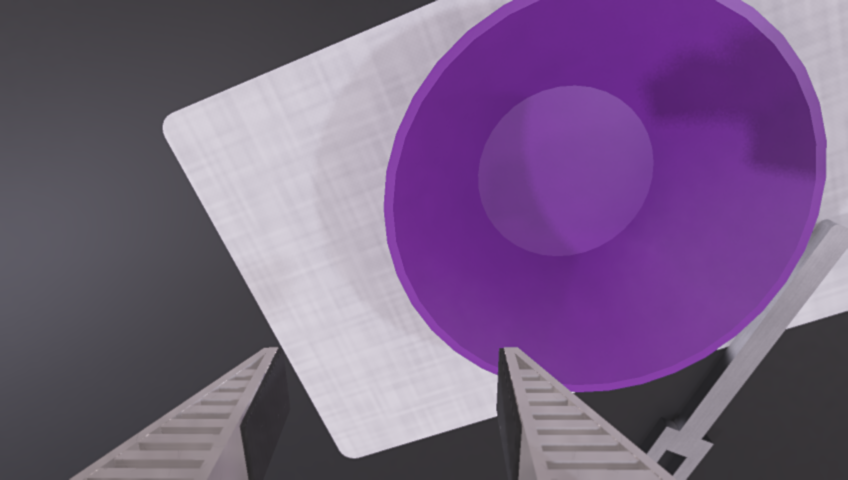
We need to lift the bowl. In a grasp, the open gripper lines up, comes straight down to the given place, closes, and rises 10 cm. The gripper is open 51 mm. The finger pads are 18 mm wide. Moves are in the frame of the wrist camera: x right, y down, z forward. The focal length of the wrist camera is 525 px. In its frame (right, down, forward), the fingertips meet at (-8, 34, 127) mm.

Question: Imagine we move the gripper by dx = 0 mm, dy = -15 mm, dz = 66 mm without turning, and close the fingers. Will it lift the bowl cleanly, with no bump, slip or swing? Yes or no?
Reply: No

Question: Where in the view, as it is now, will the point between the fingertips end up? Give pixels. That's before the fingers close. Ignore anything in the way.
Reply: (403, 291)

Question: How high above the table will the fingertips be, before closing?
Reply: 66 mm
